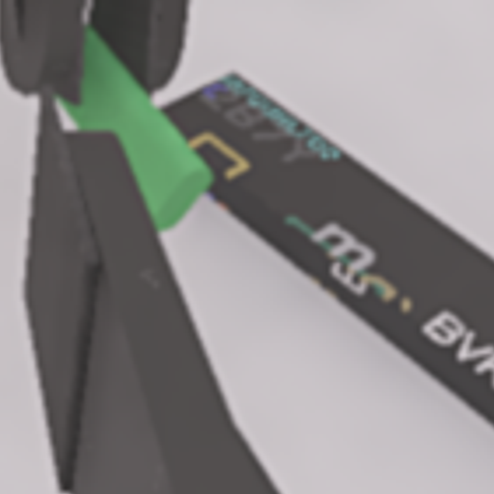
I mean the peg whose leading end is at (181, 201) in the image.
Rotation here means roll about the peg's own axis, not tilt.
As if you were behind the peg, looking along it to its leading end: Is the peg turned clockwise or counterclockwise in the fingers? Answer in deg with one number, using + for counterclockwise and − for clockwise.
+23
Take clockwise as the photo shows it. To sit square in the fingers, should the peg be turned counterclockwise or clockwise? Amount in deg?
23° counterclockwise
